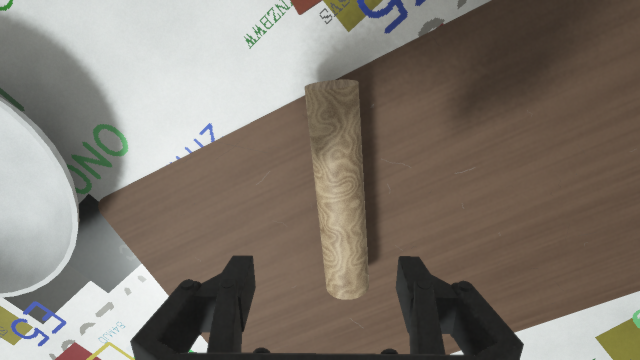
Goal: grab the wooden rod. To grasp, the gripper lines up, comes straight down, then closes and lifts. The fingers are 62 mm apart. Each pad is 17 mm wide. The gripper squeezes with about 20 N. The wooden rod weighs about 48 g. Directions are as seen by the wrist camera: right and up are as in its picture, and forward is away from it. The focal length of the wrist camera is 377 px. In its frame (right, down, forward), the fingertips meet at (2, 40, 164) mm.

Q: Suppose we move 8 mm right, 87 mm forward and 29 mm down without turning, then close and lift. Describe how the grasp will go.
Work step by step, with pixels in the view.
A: Open fingertips: (288, 283) and (381, 283)
Their height above the table: 10 mm
Way in: clear.
The fingers overlap it by 18 mm from their tips.
Width at the pads: 27 mm
Once gripped, the pads press on it head-on.
Weight: about 48 g
Center of mass: (340, 196), 63 mm horizontally from the middle of where it's gripped
The pads can hold that.
Answer: It's held firmly, and lifts cleanly.
